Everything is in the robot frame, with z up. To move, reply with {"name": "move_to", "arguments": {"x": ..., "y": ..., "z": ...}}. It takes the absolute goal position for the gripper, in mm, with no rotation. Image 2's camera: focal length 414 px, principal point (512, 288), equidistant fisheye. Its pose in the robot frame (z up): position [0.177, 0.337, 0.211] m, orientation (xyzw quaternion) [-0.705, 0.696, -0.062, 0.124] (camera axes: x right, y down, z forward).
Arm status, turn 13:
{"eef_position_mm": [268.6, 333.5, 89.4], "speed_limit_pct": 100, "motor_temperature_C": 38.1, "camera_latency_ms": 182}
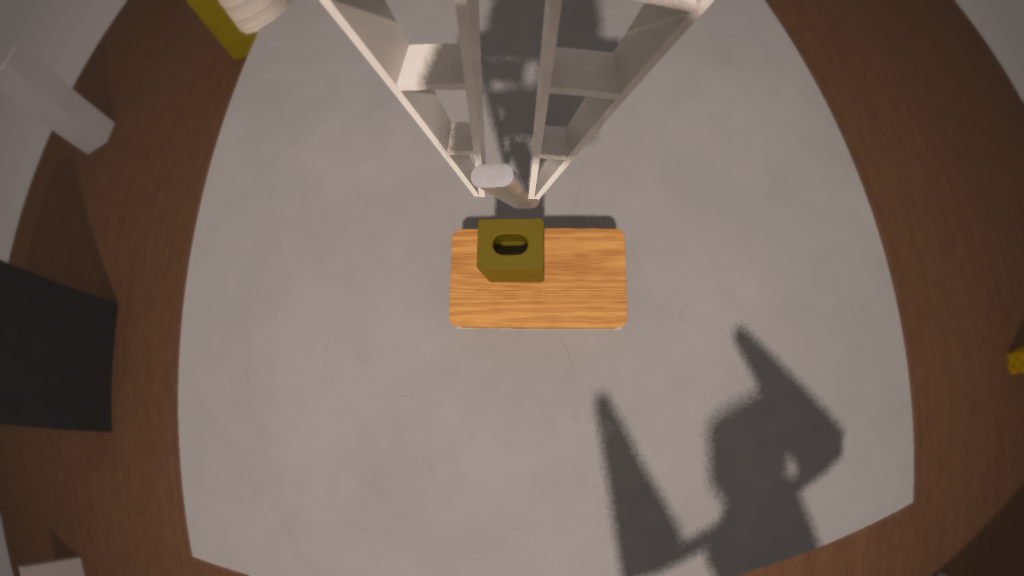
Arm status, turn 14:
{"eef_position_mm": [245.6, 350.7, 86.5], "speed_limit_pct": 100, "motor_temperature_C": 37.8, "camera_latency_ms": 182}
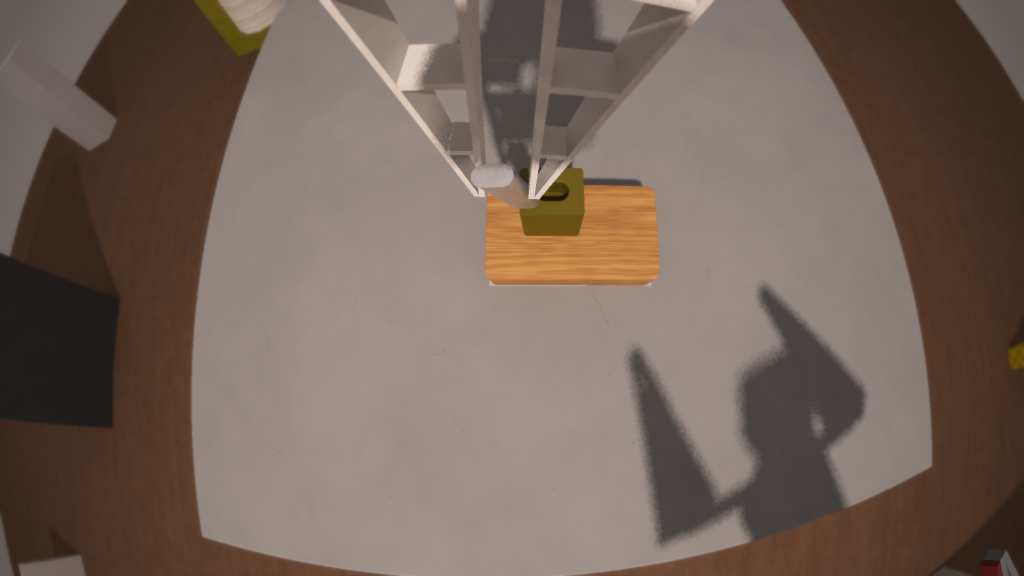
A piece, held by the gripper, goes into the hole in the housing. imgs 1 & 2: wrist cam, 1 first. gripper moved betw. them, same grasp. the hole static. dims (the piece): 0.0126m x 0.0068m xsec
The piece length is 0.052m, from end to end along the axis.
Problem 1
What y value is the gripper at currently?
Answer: 350.7 mm
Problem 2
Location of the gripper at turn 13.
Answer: [268.6, 333.5, 89.4]
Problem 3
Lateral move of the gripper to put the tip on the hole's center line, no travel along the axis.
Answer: {"name": "move_to", "arguments": {"x": 251.5, "y": 339.5, "z": 87.2}}
